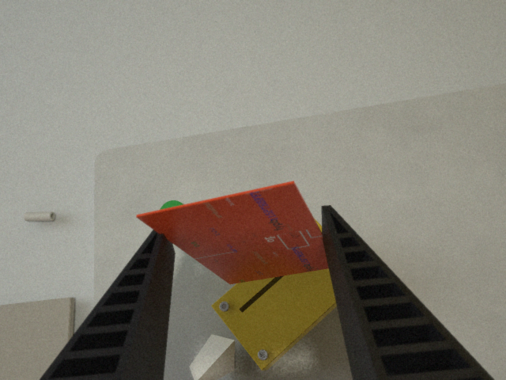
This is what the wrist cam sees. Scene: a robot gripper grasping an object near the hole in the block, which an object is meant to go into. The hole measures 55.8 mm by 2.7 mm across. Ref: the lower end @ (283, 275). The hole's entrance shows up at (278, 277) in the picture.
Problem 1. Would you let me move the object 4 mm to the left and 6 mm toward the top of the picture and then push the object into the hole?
Not yet. Swing the object's upper end 12.5° to the right and 6.1° toward the bottom of the picture, pivoting on its lower end. Roll it 35.1° anticlockwise, as seen from its upper end. Then make that move, and push it straight in.
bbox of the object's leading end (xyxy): [232, 265, 336, 284]
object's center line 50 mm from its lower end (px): (248, 238)
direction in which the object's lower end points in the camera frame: [0.32, 0.44, 0.84]
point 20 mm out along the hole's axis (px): (276, 270)
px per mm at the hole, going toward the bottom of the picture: 1.8
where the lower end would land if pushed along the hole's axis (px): (286, 287)
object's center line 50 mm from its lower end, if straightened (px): (276, 250)
